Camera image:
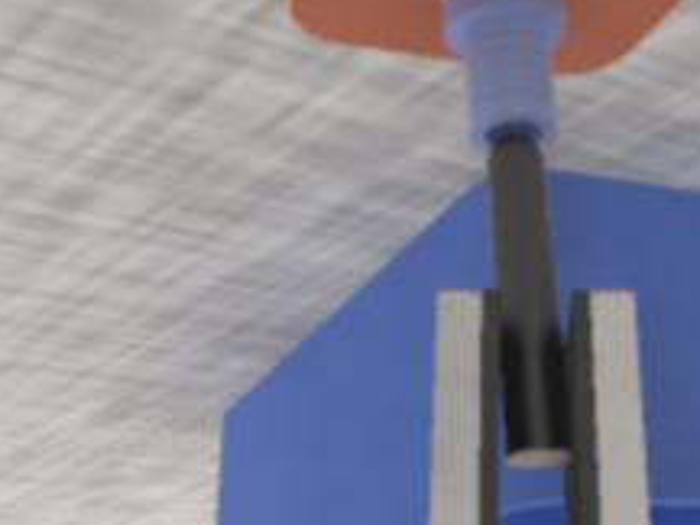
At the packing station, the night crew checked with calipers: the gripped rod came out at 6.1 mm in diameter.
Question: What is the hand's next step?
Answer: It's lined up and straight, so guide it straight in.
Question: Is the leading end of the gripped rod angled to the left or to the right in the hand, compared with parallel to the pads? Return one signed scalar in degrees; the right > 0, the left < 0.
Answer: -4
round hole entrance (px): [513, 134]
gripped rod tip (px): [513, 136]
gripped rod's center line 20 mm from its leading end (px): [529, 331]
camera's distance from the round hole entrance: 13.2 cm
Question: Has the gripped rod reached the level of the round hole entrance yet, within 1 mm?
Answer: yes
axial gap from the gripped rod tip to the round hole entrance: 0.2 mm
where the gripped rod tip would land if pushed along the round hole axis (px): [513, 135]
